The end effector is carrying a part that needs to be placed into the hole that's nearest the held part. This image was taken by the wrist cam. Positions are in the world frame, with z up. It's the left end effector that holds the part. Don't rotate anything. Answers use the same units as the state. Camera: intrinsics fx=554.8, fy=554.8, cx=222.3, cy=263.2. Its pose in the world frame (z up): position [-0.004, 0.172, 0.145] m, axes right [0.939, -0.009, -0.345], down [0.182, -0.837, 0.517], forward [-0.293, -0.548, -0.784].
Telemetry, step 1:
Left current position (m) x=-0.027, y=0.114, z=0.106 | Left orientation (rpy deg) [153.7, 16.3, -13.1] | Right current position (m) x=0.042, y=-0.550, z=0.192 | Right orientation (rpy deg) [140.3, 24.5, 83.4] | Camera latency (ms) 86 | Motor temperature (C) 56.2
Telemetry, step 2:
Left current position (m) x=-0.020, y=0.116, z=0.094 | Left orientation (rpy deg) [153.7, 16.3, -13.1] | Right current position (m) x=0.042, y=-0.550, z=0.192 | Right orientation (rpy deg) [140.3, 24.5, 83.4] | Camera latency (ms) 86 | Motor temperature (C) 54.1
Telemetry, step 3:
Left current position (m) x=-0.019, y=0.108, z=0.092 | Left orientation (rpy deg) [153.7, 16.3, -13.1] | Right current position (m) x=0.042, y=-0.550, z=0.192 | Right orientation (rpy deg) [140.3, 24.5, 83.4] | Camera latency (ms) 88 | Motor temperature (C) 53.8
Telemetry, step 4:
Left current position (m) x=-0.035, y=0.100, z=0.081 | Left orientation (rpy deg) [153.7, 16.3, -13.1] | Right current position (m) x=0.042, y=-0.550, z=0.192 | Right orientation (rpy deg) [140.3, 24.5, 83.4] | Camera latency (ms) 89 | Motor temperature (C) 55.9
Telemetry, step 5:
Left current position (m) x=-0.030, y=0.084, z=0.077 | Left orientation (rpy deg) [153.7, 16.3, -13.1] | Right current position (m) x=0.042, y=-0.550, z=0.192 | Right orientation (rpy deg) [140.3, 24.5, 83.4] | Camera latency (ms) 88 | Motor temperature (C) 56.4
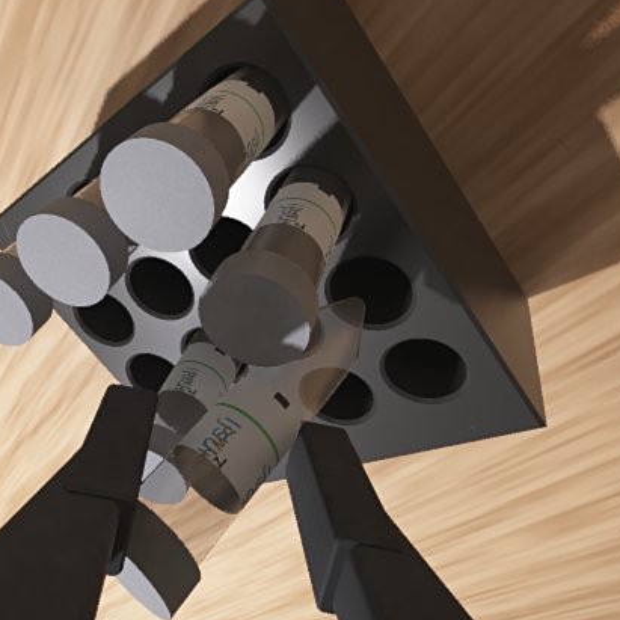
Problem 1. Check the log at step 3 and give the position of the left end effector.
x=-0.019, y=0.108, z=0.092

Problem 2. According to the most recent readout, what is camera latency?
88 ms
